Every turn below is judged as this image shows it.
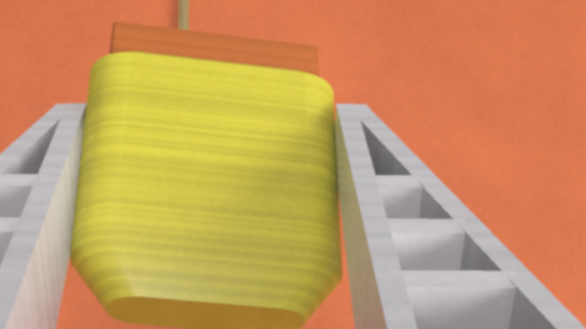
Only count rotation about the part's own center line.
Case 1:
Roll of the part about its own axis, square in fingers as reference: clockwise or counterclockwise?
Clockwise
